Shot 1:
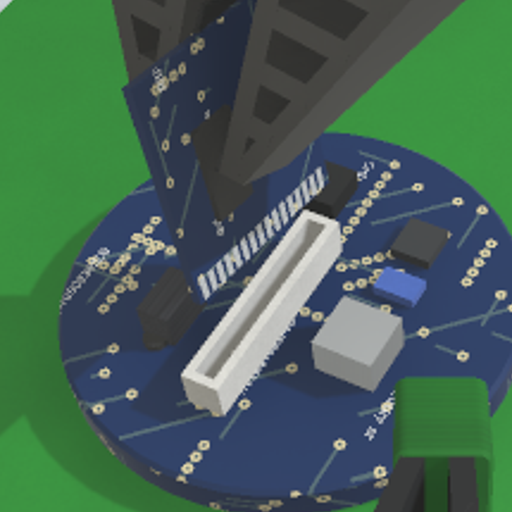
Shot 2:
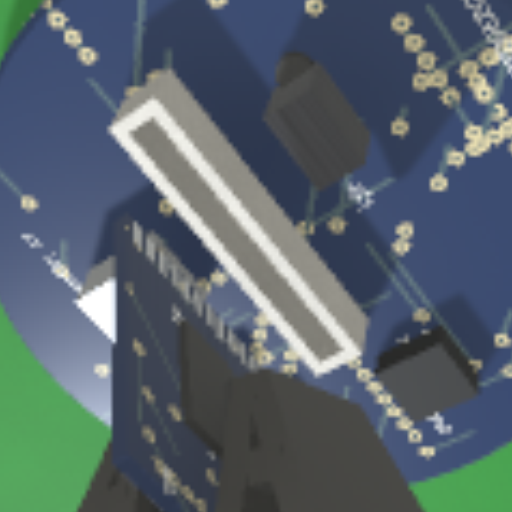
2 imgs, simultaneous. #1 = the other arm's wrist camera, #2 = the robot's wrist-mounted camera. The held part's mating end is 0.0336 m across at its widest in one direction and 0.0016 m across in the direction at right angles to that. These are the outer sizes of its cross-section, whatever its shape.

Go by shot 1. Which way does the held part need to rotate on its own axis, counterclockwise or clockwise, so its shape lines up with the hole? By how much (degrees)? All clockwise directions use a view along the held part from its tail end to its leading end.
counterclockwise, 3°

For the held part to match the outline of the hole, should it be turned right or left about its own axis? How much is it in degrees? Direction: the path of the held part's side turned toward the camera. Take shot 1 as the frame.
right, 3°

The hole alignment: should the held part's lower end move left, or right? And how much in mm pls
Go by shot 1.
left, 1.9 mm

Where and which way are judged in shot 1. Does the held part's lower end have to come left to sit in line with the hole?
yes

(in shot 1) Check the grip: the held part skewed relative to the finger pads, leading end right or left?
right

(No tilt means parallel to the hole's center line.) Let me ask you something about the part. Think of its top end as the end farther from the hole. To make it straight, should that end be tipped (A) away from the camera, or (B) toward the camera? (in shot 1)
B

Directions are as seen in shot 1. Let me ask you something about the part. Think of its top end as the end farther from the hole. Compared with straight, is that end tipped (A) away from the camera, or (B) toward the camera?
A

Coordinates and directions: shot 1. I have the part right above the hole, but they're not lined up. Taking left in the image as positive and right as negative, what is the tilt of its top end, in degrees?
4°

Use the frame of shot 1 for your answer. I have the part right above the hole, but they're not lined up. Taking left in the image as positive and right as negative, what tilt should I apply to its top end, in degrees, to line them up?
-4°
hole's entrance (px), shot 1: [262, 295]
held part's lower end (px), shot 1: [264, 240]
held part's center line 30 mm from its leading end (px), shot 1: [215, 62]
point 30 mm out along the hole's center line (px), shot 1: [235, 159]
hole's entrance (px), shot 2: [242, 247]
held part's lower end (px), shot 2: [219, 327]
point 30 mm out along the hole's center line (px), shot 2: [187, 422]
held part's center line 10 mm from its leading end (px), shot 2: [225, 386]
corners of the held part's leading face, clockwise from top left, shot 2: [114, 220], [127, 212], [309, 418], [298, 425]
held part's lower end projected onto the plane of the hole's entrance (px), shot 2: [240, 262]
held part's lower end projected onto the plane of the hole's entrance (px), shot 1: [274, 292]
